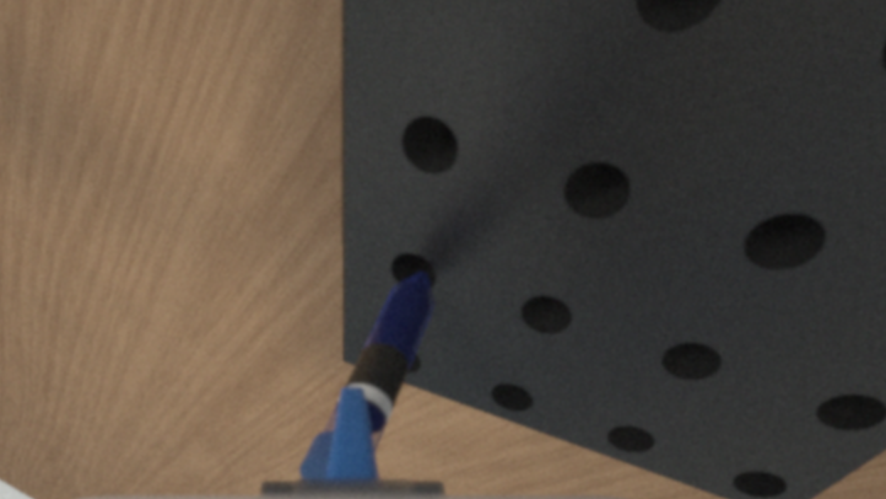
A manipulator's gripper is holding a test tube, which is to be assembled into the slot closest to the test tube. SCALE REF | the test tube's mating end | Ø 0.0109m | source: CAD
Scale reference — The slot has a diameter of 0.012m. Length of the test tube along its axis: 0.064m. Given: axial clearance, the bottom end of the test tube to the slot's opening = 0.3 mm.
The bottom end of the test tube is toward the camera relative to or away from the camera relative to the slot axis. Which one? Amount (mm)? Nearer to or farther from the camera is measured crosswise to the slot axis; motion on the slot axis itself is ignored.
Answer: Toward, 1 mm
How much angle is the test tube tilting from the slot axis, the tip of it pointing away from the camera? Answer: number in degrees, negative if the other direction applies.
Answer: 7.7
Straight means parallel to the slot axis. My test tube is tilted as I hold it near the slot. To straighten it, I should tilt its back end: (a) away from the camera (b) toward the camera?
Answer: a
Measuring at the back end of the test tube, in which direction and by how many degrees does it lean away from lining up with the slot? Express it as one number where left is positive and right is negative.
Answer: -2.8°
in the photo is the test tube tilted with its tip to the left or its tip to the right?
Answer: left
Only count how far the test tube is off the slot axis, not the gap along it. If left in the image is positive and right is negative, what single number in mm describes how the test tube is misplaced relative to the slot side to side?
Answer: -2 mm
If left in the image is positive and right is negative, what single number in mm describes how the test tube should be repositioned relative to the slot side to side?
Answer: +2 mm
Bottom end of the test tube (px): (422, 276)
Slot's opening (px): (413, 273)
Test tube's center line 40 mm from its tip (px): (372, 389)
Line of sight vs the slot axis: 45.2°
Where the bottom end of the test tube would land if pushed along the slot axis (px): (423, 276)
